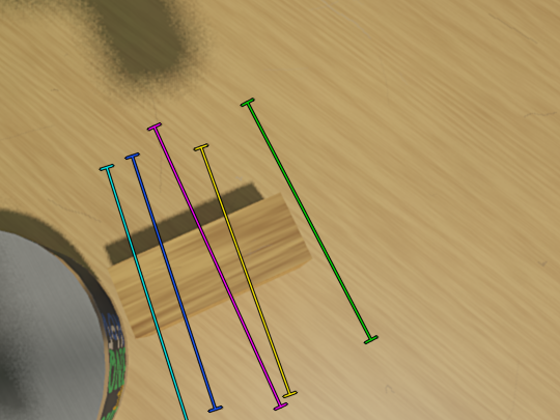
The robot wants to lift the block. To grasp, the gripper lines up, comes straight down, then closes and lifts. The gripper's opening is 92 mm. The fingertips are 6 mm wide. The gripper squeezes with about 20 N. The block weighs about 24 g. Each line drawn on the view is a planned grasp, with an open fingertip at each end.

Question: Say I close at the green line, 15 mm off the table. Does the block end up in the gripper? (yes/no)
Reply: no
